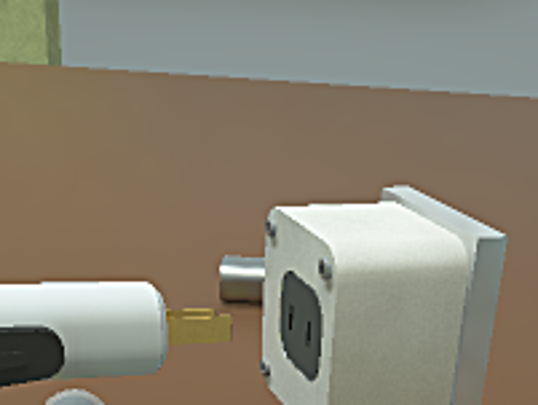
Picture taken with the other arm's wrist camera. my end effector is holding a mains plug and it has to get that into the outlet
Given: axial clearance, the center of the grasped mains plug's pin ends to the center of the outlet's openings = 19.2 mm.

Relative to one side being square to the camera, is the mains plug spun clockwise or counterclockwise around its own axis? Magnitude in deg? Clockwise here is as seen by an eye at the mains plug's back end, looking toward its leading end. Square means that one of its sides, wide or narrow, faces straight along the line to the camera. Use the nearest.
10° clockwise
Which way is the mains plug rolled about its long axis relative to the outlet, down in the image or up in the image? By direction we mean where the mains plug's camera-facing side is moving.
up
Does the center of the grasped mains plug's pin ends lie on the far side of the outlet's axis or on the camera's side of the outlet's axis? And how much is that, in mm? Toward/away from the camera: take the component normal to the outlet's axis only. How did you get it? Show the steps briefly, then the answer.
Leading end at [222, 324], outlet at [299, 326]
Gap along the axis ≈ 19.2 mm
Pushed straight in, it lands at [293, 319]
Its miss has a component of 5.7 px away from the camera
Scale that way ≈ 1.35 px/mm
Offset = 5.7 / 1.35 = 4.2 mm
Final answer: 4.2 mm to the far side
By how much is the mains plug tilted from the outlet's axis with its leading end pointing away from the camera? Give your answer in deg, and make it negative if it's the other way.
2
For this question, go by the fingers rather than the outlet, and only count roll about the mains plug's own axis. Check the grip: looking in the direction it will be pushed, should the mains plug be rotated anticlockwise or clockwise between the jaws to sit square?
It should be rotated clockwise between the jaws.
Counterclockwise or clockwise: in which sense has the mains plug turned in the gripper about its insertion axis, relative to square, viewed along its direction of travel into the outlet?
Counterclockwise
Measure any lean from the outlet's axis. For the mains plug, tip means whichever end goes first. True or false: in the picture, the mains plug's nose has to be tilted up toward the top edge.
True
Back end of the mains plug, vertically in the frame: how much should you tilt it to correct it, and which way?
2°, down
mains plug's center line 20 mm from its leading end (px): [146, 327]
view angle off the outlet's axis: 69°
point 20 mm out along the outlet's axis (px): [225, 331]
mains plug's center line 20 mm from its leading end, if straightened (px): [145, 330]
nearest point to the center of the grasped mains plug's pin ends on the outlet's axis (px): [228, 331]
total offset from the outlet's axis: 4.6 mm
